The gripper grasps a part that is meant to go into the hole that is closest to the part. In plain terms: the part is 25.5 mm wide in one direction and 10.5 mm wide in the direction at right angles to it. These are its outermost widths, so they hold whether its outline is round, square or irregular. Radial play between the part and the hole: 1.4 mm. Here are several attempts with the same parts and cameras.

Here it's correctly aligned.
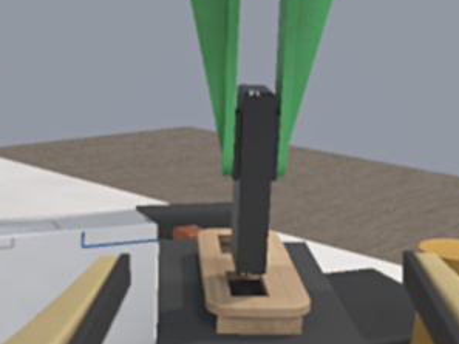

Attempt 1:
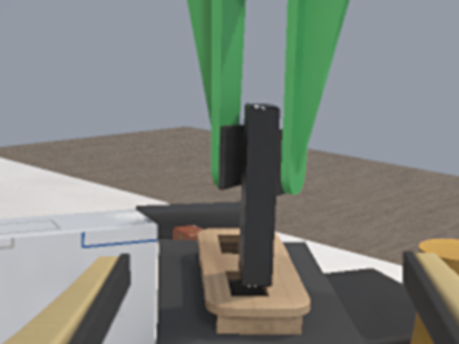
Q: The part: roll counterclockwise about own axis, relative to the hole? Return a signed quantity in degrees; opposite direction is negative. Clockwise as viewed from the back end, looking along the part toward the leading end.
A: -1.9
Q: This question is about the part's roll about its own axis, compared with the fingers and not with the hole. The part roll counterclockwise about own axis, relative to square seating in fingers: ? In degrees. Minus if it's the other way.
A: 26.8
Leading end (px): (254, 278)
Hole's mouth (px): (246, 283)
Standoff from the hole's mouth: 1.1 mm
